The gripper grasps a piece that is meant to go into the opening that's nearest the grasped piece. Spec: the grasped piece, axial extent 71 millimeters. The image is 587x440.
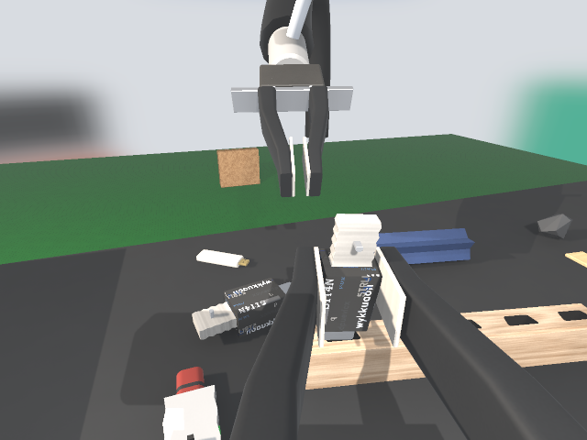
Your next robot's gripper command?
Swing the piece's top 5 deg to the left and 4 deg away from the viewer, pivoting on its lower end. Shift the piece 3.5 mm to the right and 1.3 mm away from the viewer. Then push it straight in.

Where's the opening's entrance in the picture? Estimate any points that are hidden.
(342, 335)

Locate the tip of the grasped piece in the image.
(335, 334)

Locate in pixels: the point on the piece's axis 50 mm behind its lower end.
(350, 258)

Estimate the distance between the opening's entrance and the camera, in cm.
18.4 cm

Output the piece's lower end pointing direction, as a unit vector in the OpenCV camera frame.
[-0.07, 0.87, 0.49]

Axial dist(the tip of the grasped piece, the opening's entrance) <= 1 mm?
Yes

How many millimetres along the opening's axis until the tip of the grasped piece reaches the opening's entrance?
0.9 mm

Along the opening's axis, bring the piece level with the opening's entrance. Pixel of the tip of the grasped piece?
(335, 336)
